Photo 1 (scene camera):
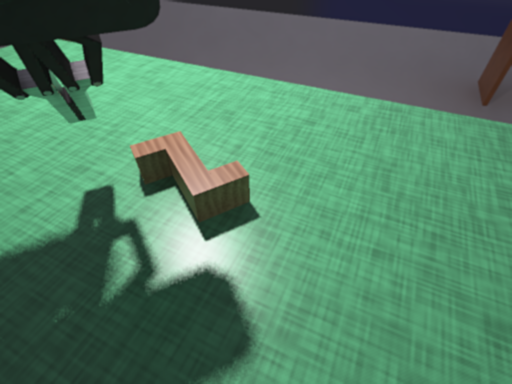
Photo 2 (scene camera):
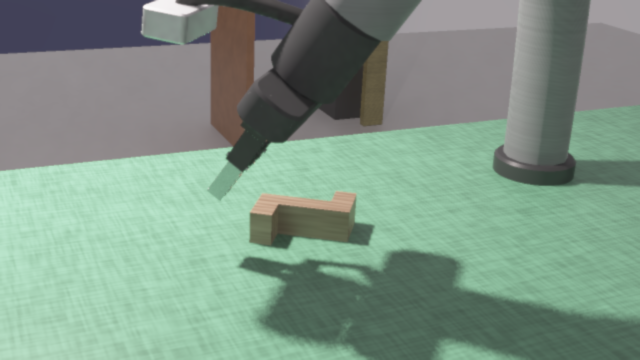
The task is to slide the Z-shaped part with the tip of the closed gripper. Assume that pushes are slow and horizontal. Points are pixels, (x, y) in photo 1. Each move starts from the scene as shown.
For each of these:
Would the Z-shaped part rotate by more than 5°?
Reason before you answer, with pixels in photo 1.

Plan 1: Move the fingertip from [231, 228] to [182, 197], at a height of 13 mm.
Center of mass: [188, 173]
Looking along the push, its line passes 22 mm left of the center of mass.
Pushing on the left turns it clockwise.
Answer: Yes.

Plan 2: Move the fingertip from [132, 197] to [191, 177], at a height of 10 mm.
Center of mass: [188, 173]
The line of the push goes through the center of mass.
That leaves almost no lever to turn it.
Answer: No.

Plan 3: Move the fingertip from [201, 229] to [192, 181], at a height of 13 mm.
Center of mass: [188, 173]
Looking along the push, its line passes 2 mm right of the center of mass.
That leaves almost no lever to turn it.
Answer: No.
